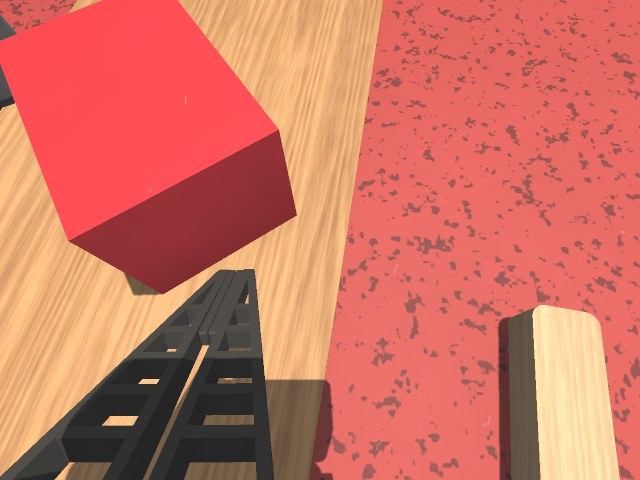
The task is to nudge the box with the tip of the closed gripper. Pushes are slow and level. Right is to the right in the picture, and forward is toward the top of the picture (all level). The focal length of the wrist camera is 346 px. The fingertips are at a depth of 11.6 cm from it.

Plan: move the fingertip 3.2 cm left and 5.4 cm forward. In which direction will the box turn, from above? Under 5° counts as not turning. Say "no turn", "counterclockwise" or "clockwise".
no turn

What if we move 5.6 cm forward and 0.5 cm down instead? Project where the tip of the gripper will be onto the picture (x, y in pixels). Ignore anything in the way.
[253, 148]

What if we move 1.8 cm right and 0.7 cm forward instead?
[293, 254]

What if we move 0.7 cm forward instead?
[239, 254]

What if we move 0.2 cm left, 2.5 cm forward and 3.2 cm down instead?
[255, 242]

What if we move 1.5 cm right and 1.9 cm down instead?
[289, 289]

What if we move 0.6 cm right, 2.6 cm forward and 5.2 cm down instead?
[280, 257]

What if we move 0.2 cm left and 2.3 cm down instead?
[248, 293]
